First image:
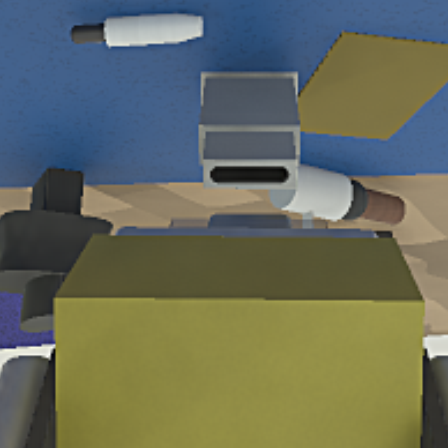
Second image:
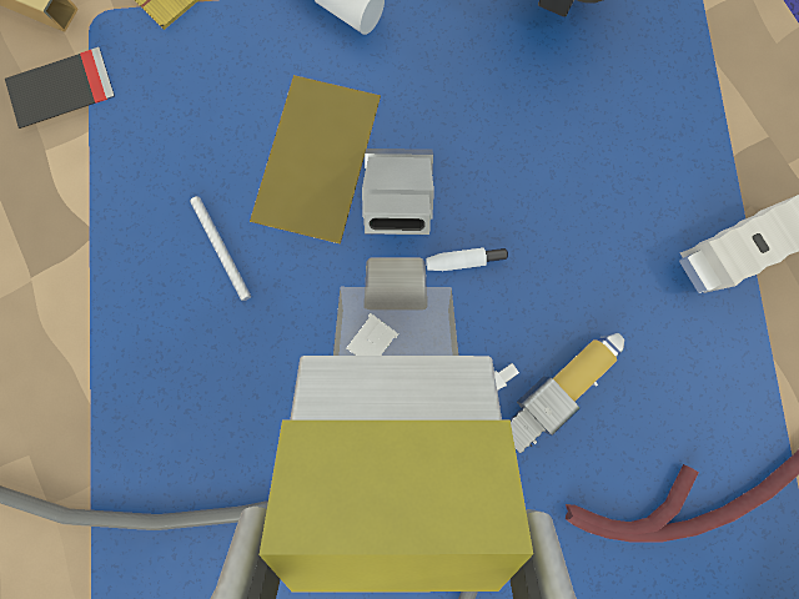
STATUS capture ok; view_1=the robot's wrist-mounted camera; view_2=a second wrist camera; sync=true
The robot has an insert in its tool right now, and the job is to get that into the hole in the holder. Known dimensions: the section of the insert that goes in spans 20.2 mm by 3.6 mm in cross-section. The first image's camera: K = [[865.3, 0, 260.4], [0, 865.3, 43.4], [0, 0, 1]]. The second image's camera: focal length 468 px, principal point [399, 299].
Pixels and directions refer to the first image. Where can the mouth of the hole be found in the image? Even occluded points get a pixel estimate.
[249, 174]
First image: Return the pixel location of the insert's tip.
[249, 220]
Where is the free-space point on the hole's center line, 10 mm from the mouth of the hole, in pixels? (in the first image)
[249, 192]
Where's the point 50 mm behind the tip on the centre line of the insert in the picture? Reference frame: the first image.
[245, 301]
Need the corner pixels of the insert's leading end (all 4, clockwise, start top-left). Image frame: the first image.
[211, 213], [288, 214], [288, 227], [211, 227]
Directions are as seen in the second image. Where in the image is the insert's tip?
[395, 261]
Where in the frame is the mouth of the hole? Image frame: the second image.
[397, 224]
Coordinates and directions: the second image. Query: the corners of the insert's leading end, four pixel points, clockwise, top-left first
[368, 257], [423, 257], [422, 264], [368, 264]
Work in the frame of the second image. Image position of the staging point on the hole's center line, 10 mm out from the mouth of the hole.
[396, 236]
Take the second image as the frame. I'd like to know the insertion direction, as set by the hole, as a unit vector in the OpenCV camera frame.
[0.01, -0.59, 0.81]
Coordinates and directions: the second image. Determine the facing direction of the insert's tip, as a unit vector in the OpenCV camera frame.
[-0.01, -0.76, 0.65]
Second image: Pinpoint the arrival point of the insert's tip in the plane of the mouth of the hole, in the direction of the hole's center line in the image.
[397, 226]
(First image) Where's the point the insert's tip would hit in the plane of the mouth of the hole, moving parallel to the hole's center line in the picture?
[249, 171]
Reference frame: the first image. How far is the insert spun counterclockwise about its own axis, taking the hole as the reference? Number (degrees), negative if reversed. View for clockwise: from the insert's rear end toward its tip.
0
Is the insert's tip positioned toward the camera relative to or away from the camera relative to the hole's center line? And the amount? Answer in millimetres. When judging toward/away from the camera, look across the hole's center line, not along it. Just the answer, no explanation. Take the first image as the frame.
Toward, 0.9 mm
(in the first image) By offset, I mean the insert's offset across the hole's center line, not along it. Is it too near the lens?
Yes
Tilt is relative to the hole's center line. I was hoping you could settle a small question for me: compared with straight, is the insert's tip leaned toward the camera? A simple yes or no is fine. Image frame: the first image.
No
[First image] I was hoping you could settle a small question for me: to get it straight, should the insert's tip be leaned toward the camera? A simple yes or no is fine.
Yes
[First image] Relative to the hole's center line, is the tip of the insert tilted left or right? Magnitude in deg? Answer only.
Right, 1°
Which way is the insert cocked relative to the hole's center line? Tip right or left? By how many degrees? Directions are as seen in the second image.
Left, 1°
